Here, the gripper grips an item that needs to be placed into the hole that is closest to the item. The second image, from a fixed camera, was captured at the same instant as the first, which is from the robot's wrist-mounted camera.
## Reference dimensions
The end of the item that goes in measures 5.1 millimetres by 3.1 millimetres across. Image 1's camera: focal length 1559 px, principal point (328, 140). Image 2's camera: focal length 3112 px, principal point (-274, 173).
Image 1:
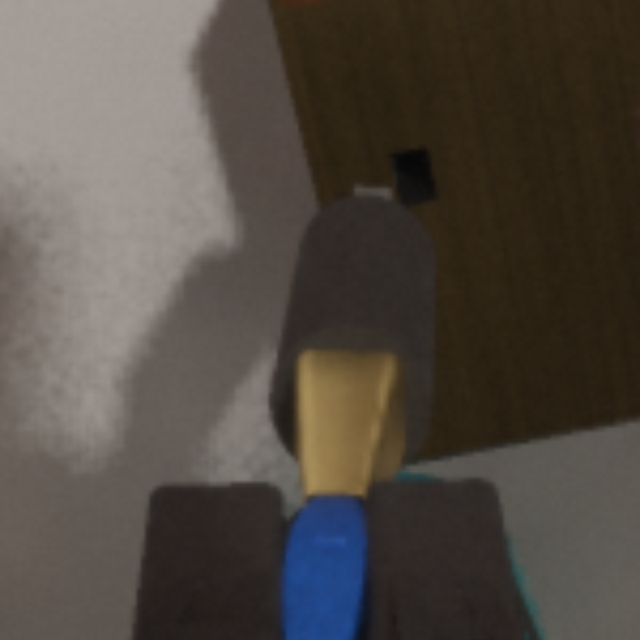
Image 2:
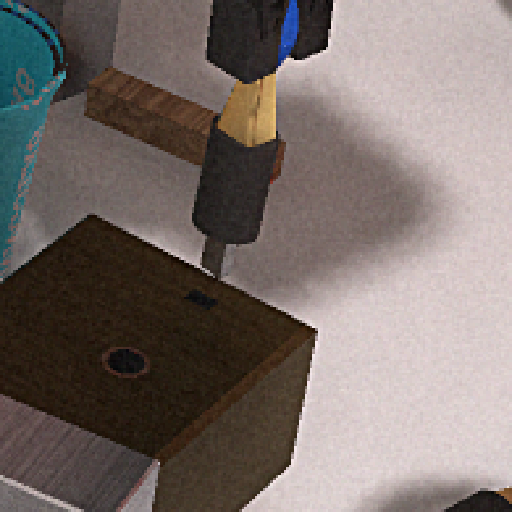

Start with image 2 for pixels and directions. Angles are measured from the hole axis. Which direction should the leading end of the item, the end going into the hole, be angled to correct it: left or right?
right
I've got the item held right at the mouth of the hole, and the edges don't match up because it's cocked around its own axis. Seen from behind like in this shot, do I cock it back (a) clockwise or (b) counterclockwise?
b
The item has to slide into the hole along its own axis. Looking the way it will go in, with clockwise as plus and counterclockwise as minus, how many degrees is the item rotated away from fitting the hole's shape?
+12.1°
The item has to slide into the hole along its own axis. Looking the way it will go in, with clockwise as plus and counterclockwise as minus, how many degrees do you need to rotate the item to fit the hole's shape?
-12.1°
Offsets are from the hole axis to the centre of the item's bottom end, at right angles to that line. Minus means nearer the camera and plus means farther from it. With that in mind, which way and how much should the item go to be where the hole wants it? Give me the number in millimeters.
-3.9 mm
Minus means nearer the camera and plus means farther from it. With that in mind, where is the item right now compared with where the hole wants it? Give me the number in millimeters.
+3.9 mm
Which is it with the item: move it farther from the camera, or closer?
Move it closer to the camera, 3.9 mm.
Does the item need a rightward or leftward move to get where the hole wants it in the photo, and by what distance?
Leftward, 1.6 mm
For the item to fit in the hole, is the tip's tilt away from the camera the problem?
No
